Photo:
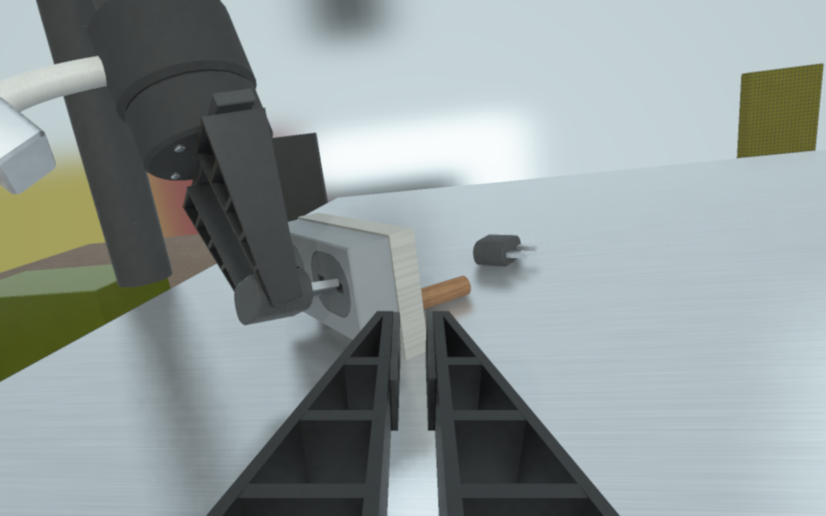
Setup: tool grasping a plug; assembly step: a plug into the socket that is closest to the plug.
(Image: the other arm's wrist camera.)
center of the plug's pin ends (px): (328, 287)
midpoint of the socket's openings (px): (329, 283)
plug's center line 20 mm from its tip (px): (294, 293)
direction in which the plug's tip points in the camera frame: [0.80, -0.11, 0.59]
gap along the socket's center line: 1.3 mm
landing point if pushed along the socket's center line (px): (330, 287)
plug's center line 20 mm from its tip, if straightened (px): (295, 298)
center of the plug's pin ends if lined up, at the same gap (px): (327, 284)
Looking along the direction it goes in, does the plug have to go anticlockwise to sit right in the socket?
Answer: No
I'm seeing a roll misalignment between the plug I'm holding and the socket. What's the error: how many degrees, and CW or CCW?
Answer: 23.7° CCW
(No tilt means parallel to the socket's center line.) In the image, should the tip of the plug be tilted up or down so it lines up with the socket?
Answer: up
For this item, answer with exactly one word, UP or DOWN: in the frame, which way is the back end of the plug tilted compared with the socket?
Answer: UP
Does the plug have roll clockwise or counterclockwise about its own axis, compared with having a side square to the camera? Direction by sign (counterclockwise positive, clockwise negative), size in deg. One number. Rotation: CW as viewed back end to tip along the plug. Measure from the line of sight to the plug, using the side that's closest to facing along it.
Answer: 8.4
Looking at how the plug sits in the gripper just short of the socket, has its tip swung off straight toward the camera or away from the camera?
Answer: Its tip has swung 3.4° away from the camera.
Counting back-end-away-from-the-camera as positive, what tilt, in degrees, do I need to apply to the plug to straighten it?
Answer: 3.4 degrees
